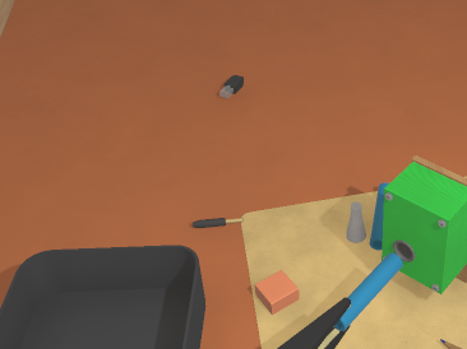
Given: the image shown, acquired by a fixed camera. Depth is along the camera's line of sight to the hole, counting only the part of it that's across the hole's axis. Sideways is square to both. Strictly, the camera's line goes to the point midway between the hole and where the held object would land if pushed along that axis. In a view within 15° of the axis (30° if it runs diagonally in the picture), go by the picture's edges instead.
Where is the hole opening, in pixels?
(403, 251)
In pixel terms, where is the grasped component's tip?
(395, 260)
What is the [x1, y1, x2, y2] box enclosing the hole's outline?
[395, 243, 411, 259]
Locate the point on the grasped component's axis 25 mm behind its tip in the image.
(378, 278)
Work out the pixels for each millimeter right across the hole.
1.2
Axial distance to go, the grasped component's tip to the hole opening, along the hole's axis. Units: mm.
12.7 mm
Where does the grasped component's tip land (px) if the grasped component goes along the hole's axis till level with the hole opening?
(403, 251)
